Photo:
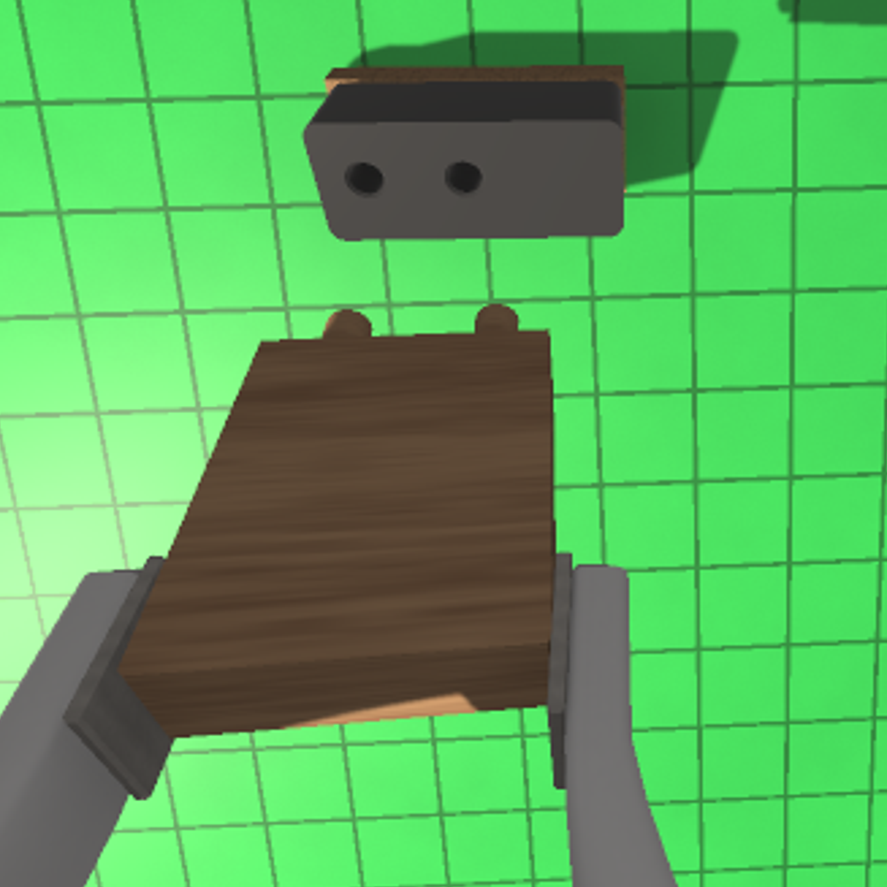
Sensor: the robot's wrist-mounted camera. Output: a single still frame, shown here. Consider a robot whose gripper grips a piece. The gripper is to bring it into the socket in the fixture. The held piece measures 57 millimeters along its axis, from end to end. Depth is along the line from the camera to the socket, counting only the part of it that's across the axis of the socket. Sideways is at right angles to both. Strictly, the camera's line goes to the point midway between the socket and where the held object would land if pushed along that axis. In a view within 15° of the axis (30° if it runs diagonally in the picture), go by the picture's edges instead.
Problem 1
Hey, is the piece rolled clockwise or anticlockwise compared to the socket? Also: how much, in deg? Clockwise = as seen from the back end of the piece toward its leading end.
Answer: 1.3 degrees clockwise
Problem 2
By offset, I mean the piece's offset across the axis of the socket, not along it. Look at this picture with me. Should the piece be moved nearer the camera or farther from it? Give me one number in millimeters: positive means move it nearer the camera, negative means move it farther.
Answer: -15.4 mm
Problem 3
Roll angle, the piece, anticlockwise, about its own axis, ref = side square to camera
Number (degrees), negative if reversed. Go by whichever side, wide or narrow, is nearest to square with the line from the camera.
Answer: 16.3
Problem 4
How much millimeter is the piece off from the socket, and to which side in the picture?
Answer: 9.6 mm to the right
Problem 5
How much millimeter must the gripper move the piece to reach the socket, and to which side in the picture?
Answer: 9.6 mm to the left
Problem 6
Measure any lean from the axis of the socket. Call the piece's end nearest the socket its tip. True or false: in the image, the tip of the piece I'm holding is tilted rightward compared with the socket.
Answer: False
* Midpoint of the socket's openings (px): (415, 179)
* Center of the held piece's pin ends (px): (424, 321)
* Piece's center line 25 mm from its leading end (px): (401, 444)
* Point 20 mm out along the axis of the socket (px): (396, 227)
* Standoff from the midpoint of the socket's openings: 63.3 mm
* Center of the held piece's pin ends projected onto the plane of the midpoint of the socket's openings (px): (479, 137)
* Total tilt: 3.7 degrees
